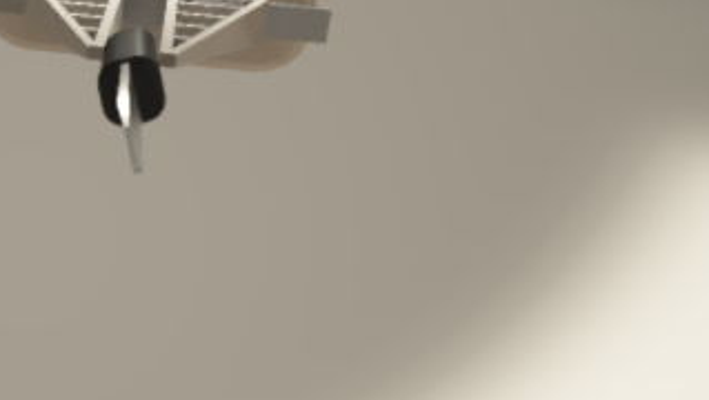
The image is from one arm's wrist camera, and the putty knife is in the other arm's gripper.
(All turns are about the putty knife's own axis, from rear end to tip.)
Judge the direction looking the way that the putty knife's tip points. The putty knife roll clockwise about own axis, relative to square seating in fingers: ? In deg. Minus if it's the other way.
+18
